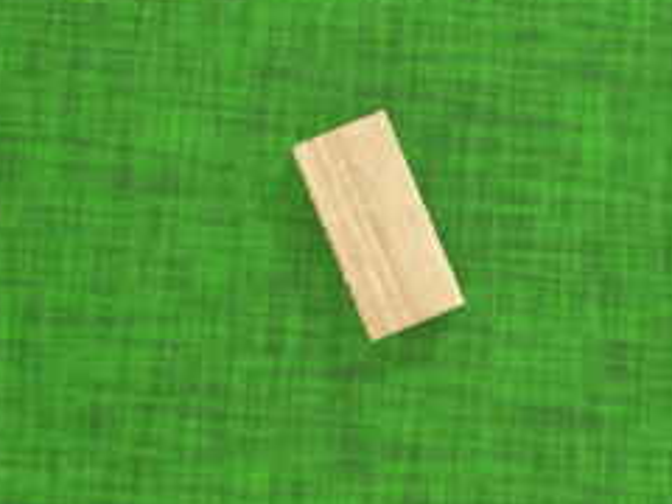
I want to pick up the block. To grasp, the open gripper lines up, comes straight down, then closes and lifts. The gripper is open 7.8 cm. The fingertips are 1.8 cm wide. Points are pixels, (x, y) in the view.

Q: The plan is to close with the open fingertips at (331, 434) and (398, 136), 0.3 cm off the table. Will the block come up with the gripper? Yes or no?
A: No
